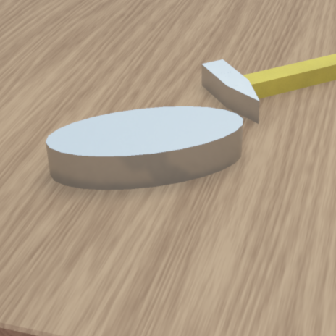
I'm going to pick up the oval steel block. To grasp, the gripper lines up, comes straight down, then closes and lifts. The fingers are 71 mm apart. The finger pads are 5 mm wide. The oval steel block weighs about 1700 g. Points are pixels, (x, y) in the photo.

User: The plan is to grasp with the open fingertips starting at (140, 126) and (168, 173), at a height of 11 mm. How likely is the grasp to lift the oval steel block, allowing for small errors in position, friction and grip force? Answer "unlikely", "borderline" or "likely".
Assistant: borderline
